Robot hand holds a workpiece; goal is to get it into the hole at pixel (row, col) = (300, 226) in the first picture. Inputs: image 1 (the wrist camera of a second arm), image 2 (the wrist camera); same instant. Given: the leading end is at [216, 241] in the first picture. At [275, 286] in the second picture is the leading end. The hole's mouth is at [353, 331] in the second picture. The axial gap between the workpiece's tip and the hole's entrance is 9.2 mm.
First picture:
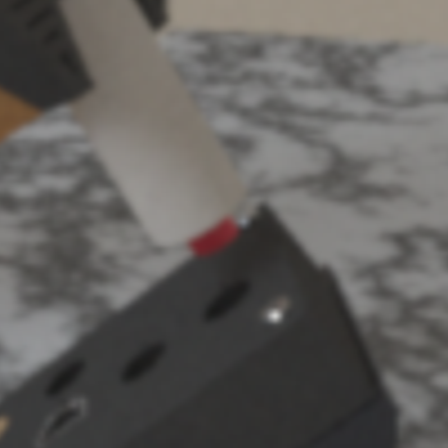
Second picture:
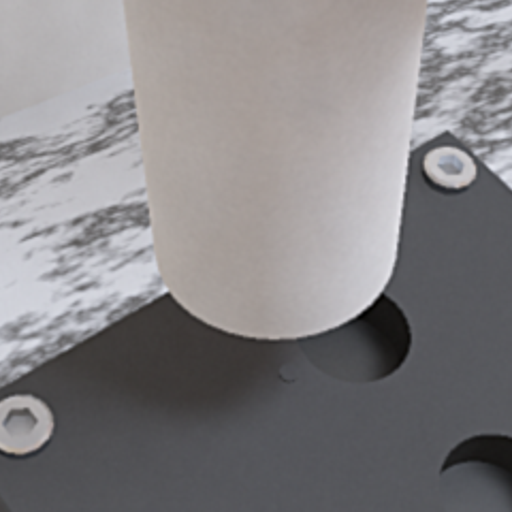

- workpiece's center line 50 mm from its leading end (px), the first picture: [93, 43]
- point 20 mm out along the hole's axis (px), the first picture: [168, 231]
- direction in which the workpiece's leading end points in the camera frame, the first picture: [0.53, 0.81, 0.26]
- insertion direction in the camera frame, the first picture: [0.63, 0.73, 0.26]
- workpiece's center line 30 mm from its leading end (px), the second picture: [275, 47]
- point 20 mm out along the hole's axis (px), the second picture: [389, 218]
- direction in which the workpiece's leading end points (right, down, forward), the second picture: [0.00, 0.64, 0.77]
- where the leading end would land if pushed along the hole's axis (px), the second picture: [265, 334]
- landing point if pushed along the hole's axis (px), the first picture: [242, 273]
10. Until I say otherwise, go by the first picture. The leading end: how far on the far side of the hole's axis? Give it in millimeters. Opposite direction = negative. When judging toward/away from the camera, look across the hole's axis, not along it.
+7.1
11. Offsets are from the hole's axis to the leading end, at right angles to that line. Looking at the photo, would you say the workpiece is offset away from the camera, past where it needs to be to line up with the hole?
Yes
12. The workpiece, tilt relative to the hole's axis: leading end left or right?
left
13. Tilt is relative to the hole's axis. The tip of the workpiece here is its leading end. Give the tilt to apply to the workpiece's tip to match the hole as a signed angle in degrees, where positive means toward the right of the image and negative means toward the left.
+8°
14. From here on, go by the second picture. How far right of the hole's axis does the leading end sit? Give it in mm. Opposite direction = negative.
-9.0
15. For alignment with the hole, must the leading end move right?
yes
